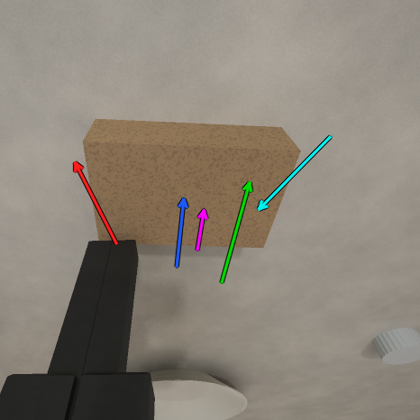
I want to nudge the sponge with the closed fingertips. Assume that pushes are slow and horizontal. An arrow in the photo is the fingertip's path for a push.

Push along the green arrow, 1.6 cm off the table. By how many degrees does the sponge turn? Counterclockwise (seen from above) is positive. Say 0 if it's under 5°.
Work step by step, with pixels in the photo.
The push goes from [221, 282] to [249, 182].
In the photo, it goes mostly up.
The center of mass is at [185, 188].
The push's line passes right of the center of mass.
Pushing up, right of the center of mass, turns it counterclockwise.
Answer: 35
